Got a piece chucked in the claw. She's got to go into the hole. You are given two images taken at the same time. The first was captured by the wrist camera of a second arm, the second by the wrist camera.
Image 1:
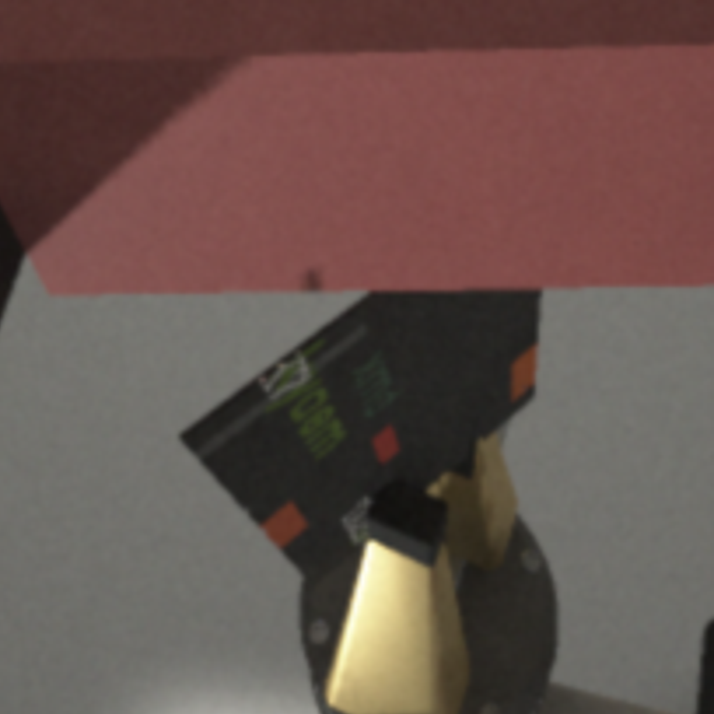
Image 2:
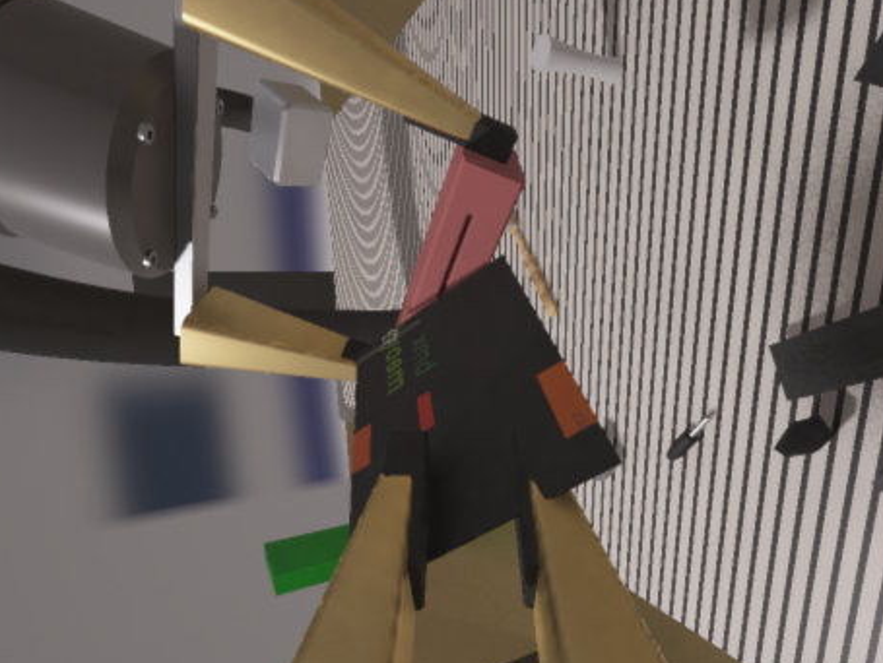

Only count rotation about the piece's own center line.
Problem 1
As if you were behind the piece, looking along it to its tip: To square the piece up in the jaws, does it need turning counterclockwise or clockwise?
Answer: clockwise
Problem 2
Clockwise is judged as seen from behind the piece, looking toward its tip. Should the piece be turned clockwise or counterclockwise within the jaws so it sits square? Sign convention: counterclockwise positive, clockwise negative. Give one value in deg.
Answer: -31
